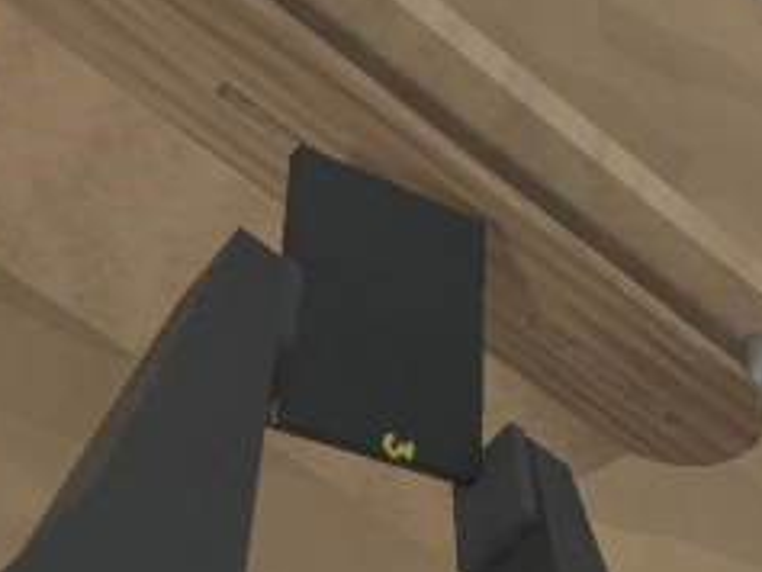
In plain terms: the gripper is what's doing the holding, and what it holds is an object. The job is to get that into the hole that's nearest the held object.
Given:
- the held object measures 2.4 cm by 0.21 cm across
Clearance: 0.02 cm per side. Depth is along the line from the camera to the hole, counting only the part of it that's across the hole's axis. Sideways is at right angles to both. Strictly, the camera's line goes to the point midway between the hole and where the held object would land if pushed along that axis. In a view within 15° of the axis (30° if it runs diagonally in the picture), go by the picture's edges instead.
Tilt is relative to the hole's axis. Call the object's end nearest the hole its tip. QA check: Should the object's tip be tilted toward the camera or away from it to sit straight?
The tip should be tilted 4.1° away from the camera.

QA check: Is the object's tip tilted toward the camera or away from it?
The tip is tilted 4.1° toward the camera.

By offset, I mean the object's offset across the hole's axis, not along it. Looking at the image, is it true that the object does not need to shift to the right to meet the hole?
Yes

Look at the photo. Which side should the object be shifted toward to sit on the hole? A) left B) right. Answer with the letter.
A

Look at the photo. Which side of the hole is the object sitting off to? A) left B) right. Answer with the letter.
B

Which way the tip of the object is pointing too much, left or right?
It points too much to the left.

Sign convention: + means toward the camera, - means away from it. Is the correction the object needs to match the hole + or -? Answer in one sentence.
The correction is -.
